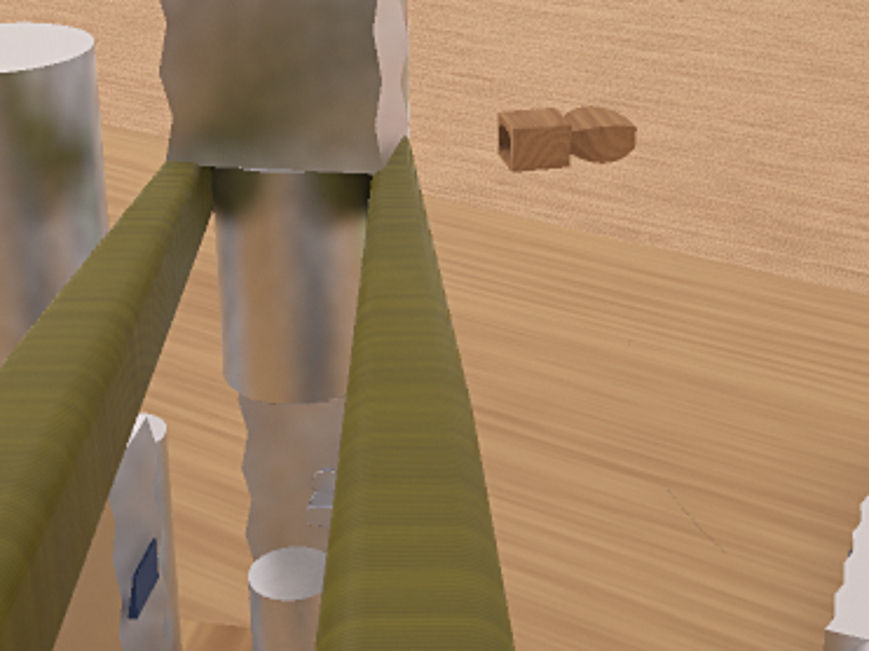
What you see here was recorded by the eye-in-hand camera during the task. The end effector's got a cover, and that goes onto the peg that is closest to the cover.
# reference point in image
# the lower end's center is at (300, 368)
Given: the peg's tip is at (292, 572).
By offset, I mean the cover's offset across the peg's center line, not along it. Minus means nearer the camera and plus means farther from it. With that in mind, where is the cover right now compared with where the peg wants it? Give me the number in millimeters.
+2.3 mm
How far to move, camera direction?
2.3 mm toward the camera.
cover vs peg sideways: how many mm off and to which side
1.7 mm, right
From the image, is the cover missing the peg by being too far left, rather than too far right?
No
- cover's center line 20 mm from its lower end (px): (293, 183)
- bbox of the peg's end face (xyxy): [248, 546, 337, 600]
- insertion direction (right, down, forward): [0.00, 0.95, 0.31]
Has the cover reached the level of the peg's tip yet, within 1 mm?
no
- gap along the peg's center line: 22.4 mm
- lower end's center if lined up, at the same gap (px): (284, 380)
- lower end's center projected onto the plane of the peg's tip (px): (308, 558)
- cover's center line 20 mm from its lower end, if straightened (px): (293, 183)
